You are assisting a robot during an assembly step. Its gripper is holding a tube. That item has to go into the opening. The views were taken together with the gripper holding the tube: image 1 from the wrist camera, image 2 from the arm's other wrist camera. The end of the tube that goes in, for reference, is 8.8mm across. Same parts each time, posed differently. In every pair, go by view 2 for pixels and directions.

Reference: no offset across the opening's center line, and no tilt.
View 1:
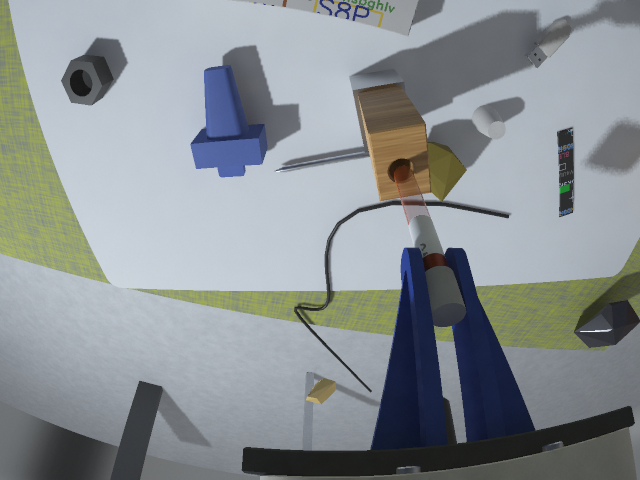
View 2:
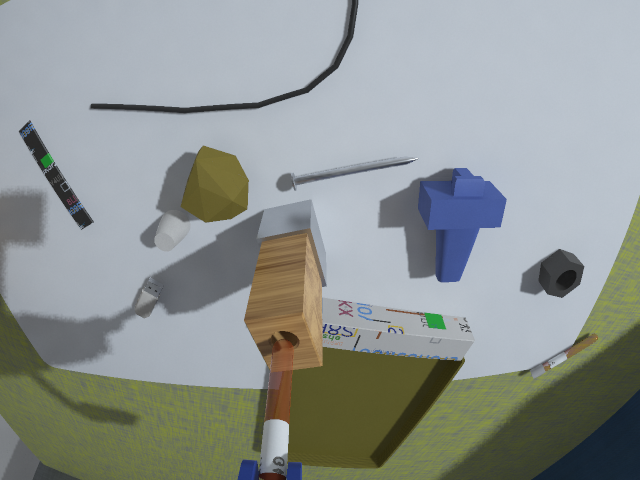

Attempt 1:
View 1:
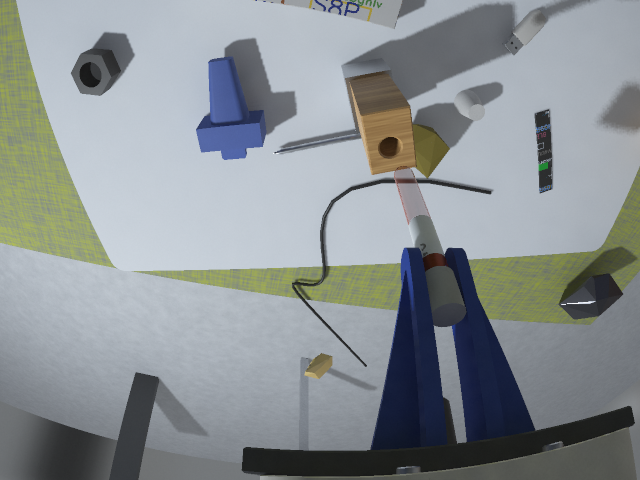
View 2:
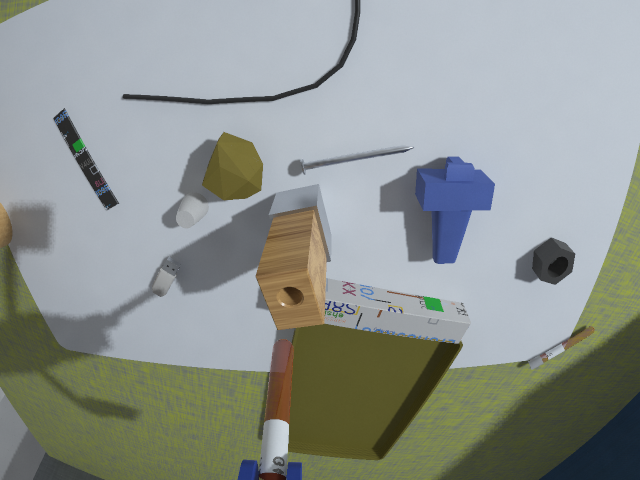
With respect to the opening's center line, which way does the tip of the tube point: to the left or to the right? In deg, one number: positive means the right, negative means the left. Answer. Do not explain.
-2
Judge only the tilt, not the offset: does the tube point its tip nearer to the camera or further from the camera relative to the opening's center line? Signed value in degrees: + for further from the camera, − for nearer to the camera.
-2
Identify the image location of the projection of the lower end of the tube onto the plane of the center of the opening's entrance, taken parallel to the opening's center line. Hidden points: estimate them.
(290, 300)
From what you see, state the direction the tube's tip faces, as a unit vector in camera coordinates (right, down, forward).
[0.00, -0.54, 0.84]

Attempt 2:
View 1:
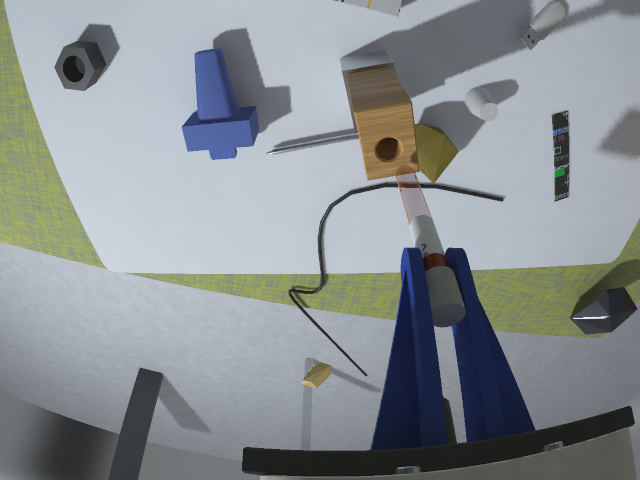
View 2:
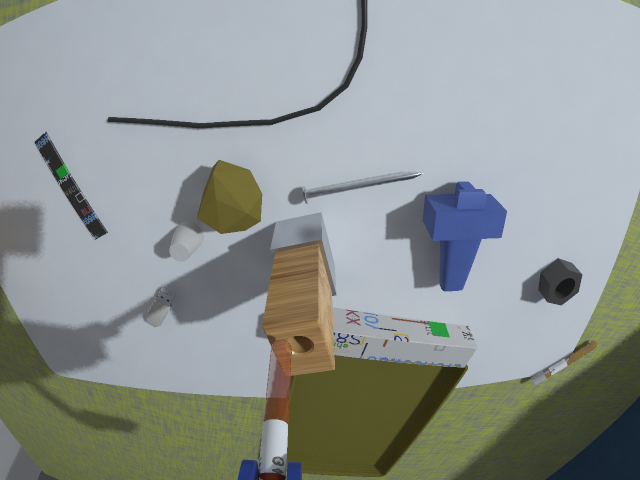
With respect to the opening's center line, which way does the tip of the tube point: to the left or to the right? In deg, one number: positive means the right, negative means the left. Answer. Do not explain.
-1
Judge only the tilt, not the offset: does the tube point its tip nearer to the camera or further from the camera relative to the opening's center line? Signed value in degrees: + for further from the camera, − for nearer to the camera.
-2
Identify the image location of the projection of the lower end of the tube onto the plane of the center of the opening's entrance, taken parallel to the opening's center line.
(282, 333)
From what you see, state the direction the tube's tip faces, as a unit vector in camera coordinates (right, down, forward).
[-0.01, -0.54, 0.84]

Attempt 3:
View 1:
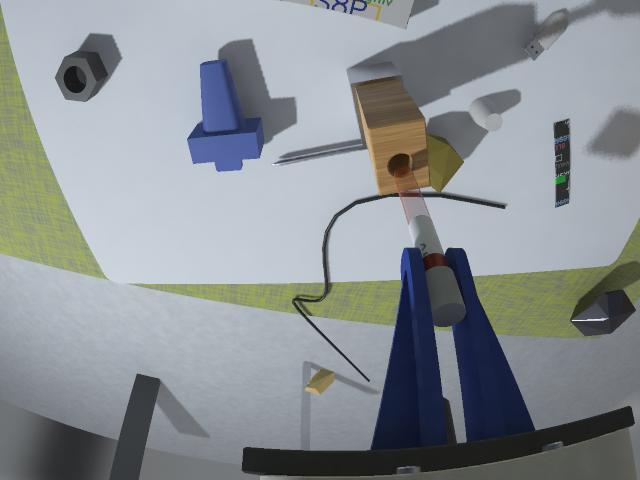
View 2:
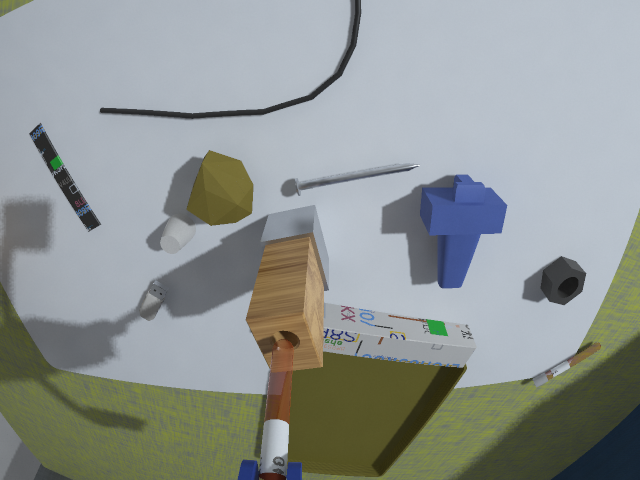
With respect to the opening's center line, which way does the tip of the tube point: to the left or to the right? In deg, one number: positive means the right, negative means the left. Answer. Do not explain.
-1
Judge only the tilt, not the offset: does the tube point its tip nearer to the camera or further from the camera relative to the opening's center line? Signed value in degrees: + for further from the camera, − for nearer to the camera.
-2
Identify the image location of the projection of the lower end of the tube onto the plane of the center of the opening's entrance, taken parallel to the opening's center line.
(284, 338)
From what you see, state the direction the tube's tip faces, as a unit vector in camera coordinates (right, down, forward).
[0.00, -0.54, 0.84]

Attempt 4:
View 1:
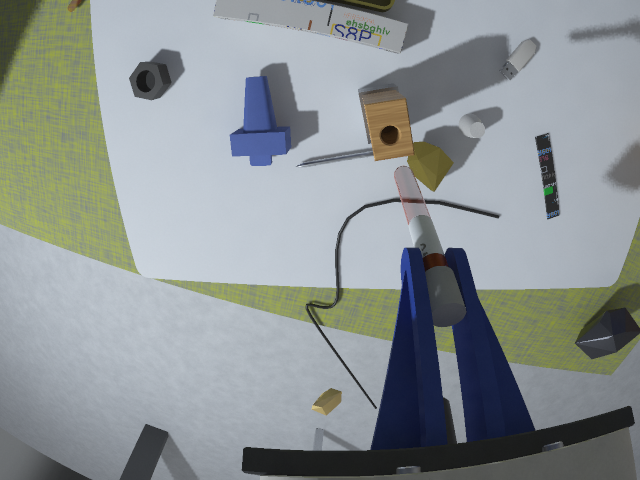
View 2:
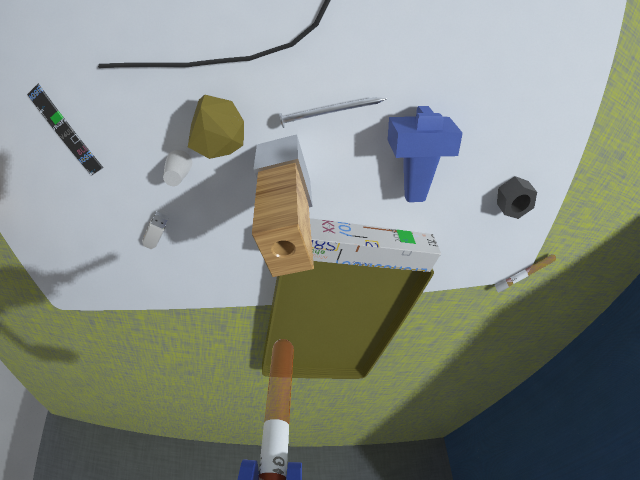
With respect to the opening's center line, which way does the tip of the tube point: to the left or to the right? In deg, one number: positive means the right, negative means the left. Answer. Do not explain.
+5
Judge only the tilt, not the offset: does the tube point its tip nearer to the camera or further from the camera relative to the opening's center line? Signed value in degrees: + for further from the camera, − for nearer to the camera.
+11
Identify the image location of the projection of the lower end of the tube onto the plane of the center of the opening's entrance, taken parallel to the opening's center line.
(282, 244)
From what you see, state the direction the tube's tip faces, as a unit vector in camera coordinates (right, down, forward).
[0.00, -0.54, 0.84]

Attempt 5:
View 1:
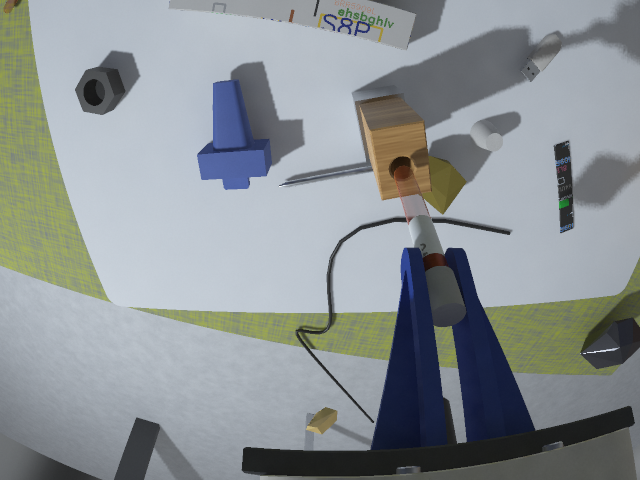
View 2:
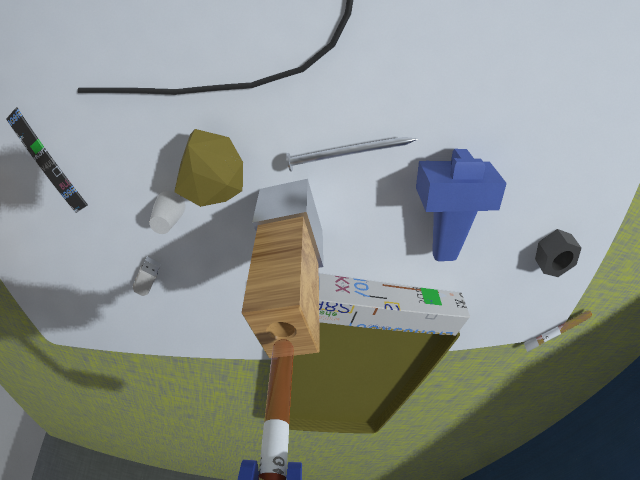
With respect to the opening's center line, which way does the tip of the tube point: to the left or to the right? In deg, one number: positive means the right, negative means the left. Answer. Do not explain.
+1
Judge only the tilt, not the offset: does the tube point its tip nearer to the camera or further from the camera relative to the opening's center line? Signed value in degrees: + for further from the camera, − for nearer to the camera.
+7
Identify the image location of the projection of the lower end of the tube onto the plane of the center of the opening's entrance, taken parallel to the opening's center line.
(284, 332)
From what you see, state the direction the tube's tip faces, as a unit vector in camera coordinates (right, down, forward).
[0.00, -0.54, 0.84]
